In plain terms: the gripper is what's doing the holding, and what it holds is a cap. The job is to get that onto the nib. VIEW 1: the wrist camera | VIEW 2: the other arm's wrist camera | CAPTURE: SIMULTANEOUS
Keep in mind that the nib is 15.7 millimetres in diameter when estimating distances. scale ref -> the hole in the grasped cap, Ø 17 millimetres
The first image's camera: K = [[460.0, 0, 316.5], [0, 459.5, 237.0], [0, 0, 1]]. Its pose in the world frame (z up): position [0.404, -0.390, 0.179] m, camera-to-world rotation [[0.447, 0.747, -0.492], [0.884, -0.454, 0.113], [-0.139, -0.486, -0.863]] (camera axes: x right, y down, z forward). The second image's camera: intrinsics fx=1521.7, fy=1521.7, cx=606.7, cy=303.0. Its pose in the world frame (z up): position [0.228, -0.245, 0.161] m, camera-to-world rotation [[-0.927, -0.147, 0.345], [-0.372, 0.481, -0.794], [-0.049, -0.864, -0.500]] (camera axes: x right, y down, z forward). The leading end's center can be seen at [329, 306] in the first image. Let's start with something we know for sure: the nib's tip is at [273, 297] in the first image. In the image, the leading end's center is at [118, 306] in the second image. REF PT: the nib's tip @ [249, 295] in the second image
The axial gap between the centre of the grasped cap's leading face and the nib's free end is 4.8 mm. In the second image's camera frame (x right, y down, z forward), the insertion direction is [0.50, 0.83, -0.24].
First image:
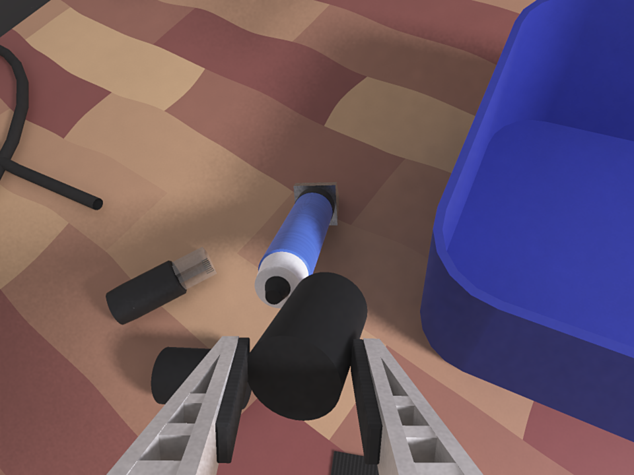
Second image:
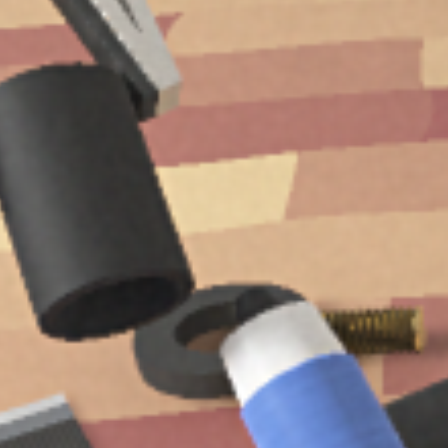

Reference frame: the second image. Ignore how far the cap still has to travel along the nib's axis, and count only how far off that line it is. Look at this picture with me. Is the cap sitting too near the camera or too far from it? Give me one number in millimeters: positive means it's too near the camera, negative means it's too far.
+5.1 mm

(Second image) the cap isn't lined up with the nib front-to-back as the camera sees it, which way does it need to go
back, away from the camera

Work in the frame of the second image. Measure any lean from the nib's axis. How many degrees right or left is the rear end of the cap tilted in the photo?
7° right.

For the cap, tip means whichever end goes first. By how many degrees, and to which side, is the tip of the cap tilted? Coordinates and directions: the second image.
7° to the left

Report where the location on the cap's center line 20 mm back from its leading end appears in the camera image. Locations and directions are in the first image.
[308, 348]

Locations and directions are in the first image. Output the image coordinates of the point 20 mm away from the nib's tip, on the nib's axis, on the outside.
[254, 338]

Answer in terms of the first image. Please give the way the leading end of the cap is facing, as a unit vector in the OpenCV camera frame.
[0.27, -0.34, 0.90]

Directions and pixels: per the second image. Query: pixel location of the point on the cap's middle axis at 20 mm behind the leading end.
[75, 177]

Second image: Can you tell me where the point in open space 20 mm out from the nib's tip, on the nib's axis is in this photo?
[186, 178]

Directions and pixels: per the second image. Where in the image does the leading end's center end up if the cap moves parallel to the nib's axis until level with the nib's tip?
[134, 337]

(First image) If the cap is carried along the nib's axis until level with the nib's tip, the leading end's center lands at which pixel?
[331, 298]

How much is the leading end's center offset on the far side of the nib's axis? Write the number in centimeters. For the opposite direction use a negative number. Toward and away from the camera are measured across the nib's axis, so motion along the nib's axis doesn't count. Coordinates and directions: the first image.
-0.62

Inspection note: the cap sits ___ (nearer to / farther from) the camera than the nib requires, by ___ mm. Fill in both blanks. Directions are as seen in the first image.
Nearer to, 6.2 mm

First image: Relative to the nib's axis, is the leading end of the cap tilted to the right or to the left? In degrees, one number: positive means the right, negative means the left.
7

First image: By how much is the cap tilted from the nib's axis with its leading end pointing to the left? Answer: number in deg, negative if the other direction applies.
-7
